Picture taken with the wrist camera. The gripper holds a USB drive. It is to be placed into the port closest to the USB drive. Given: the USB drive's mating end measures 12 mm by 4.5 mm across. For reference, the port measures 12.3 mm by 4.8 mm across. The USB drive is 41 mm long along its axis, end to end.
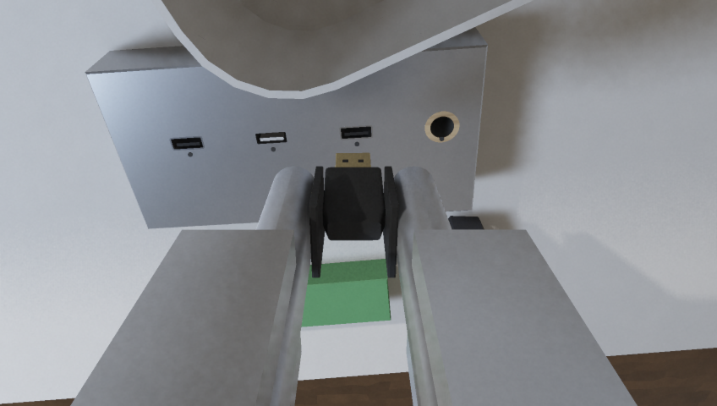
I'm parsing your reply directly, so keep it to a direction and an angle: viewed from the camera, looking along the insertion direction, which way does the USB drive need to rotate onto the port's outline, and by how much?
counterclockwise 4°
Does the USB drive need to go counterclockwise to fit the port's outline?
Yes
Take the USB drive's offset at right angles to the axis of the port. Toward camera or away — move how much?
5 mm away from the camera.
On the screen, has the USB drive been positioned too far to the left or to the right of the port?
It has been positioned too far to the left.
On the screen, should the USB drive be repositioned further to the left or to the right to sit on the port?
It should be repositioned further to the right.
